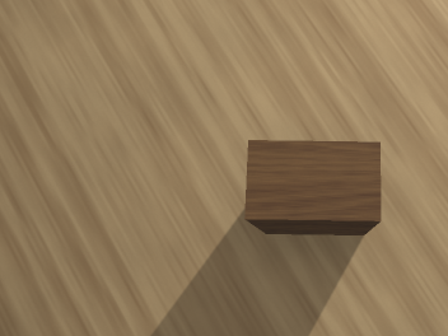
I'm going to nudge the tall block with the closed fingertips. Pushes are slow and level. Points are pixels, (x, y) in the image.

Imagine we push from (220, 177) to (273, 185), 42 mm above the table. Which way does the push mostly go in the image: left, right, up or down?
right

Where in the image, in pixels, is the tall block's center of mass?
(314, 194)

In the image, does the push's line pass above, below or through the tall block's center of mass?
Through it

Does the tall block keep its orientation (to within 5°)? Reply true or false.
true
